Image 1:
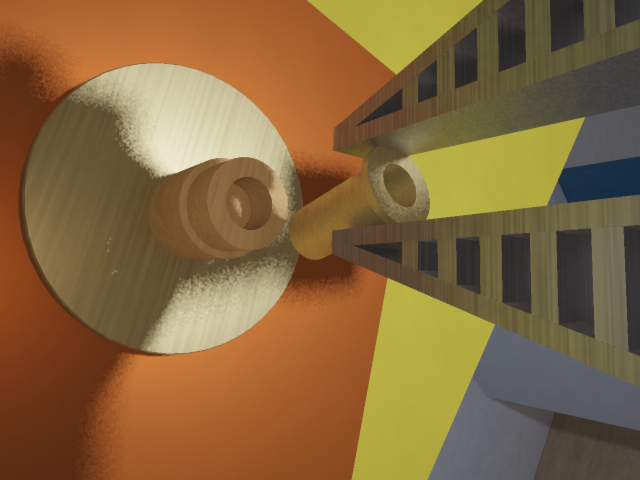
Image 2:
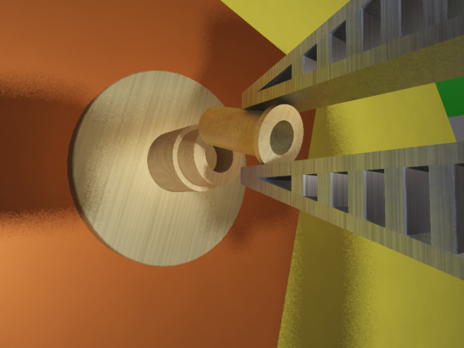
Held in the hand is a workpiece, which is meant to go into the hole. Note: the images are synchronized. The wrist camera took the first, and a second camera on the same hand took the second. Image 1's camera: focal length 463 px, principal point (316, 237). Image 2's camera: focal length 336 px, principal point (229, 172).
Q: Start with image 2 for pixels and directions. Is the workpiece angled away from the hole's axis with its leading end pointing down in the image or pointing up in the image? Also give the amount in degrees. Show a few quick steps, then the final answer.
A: Leading end at (214, 125)
30 mm back along its center line: (277, 137)
If it were straight, that would be at (278, 108)
The difference has a component of 27.6 px down in the image
At about 3.55 px/mm, that's 27.6 / 3.55 = 7.8 mm
Its rear end leans asin(7.8 / 30) = 15° that way, so its leading end points up in the image
=> up, 15°
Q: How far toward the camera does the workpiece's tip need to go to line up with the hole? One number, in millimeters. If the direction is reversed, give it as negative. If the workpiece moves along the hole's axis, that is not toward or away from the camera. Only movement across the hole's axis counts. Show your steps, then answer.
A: Image 2: leading end at (214, 125), hole at (219, 155)
Image 1: leading end at (310, 234), hole at (250, 203)
Let g be the gap along the axis, d the offset away from image 2's camera, and s the offset downward in image 2
s ≈ -11.0 mm
In image 2 it looks -0.2 mm out along the axis: 0.63 g + 0.78 d + 0.05 s = -0.2
In image 1 it looks 13.4 mm out along the axis: 0.54 g - 0.84 d + 0.01 s = 13.4
Solving: g = 11.4 mm, d = -8.8 mm
=> -8.8
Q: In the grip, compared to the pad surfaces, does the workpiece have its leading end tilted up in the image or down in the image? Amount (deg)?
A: up, 15°
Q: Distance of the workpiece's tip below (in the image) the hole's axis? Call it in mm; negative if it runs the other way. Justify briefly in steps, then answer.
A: Leading end at (214, 125), hole at (219, 155)
Gap along the axis ≈ 11.4 mm
Pushed straight in, it lands at (196, 130)
Its miss has a component of 28.5 px up in the image
Scale that way ≈ 2.6 px/mm
Offset = 28.5 / 2.6 = 11.0 mm
=> -11.0
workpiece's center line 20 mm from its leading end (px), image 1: (362, 205)
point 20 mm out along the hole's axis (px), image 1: (296, 193)
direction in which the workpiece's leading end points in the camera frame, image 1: [-0.60, 0.32, 0.73]
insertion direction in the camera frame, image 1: [-0.64, 0.06, 0.77]
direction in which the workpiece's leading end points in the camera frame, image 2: [-0.63, -0.21, 0.74]
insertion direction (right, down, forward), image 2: [-0.64, 0.06, 0.77]
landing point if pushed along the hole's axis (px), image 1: (284, 236)
